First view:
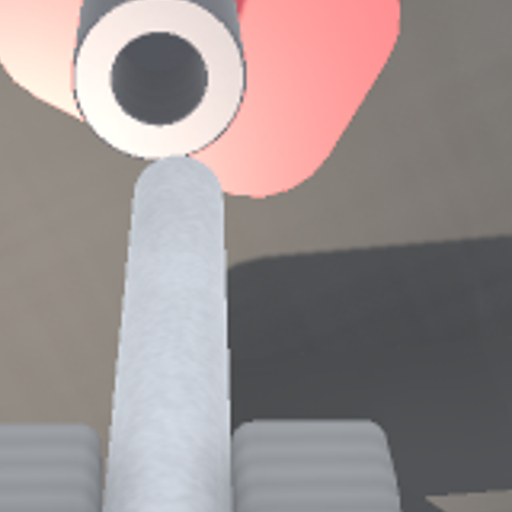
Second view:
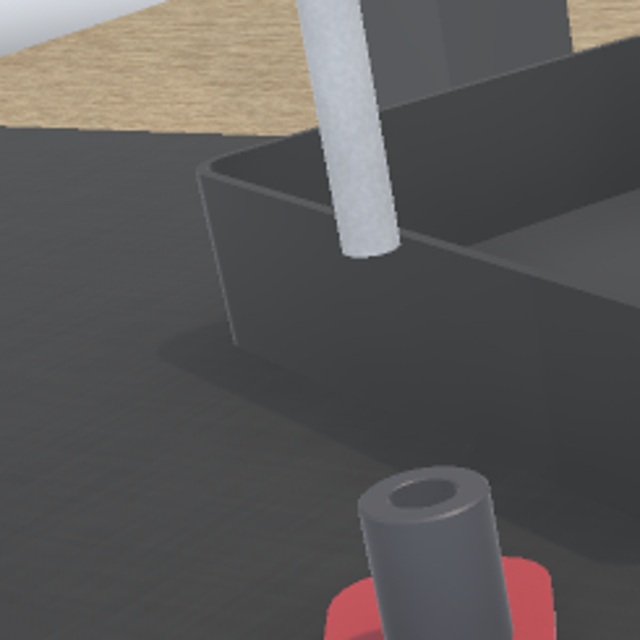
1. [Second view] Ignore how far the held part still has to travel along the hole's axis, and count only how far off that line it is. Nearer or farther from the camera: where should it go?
nearer
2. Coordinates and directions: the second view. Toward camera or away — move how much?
1.4 mm toward the camera.
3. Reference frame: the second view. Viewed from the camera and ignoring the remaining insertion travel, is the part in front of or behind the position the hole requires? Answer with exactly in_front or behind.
behind
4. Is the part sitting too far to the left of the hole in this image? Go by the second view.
Yes
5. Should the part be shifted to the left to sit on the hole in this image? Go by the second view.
No
